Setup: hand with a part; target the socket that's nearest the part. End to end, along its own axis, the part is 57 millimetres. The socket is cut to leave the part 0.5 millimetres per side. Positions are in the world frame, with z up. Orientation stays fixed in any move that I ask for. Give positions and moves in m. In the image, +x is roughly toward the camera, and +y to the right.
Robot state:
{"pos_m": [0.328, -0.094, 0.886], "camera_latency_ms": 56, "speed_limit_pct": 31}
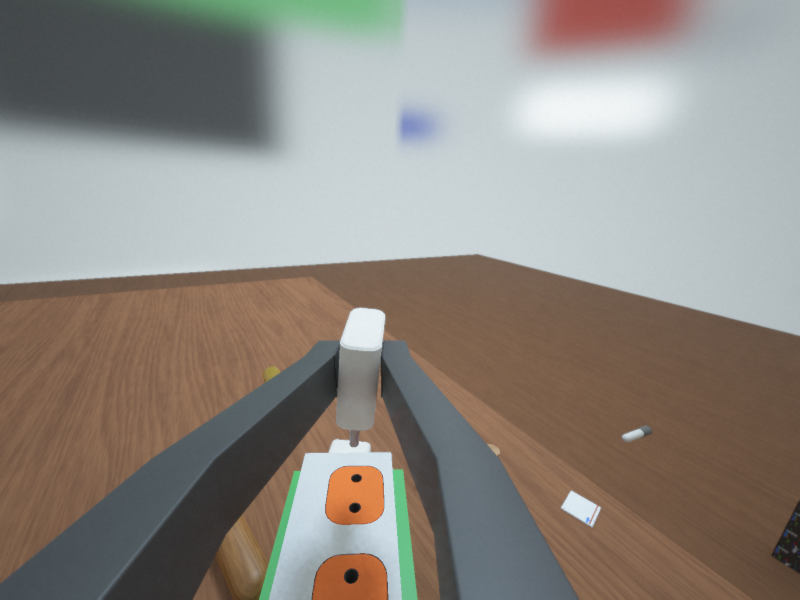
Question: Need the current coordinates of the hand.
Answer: [0.328, -0.094, 0.886]
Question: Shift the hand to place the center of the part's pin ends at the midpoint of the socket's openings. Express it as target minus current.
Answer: [-0.004, 0.000, -0.043]
